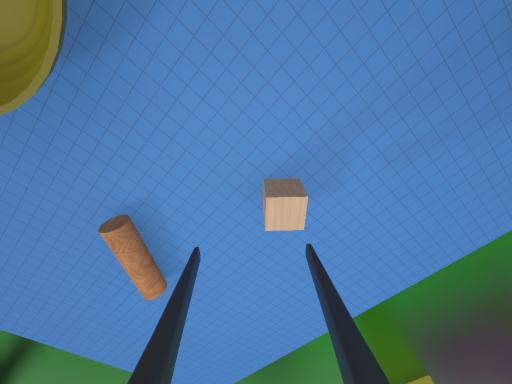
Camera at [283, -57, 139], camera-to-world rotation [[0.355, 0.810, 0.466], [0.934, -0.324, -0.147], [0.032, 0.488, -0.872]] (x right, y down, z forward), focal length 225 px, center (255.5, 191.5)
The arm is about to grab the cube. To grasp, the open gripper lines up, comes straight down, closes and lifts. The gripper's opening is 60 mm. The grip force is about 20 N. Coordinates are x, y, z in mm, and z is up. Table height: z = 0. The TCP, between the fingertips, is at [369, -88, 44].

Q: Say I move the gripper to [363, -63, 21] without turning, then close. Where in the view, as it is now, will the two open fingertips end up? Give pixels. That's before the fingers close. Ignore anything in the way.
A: [237, 207] and [333, 205]

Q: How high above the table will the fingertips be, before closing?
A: 21 mm

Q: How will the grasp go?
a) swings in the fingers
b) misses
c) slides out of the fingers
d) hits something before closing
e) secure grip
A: e

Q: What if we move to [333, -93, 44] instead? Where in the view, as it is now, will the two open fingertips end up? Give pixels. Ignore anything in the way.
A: [156, 205] and [277, 201]

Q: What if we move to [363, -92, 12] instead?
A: [199, 214] and [287, 211]

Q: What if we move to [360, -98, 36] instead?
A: [179, 237] and [282, 234]

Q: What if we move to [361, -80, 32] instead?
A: [209, 224] and [311, 221]
